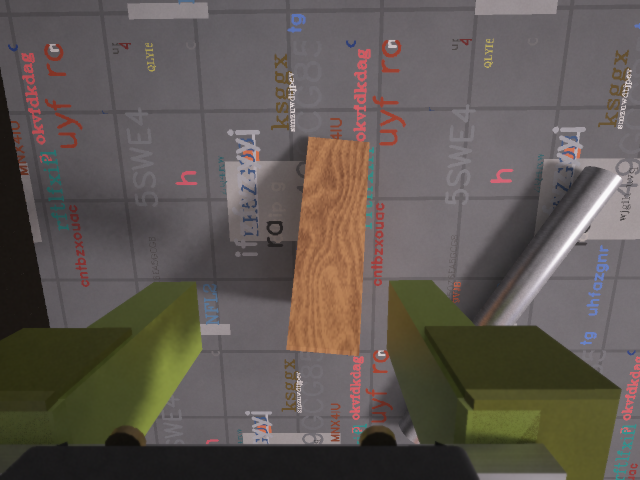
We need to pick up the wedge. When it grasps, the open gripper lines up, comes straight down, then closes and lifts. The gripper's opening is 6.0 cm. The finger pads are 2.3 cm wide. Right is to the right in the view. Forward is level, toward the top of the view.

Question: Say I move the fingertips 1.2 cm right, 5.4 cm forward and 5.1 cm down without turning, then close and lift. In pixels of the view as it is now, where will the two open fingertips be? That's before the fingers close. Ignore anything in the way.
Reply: (260, 149) and (397, 147)

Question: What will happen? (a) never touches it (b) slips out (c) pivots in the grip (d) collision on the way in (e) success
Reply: a

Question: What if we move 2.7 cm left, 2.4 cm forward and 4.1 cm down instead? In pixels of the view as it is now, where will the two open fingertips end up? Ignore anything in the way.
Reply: (167, 221) and (308, 219)

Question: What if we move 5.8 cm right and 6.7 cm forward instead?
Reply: (390, 91) and (607, 88)

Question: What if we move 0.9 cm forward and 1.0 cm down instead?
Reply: (208, 278) and (382, 277)
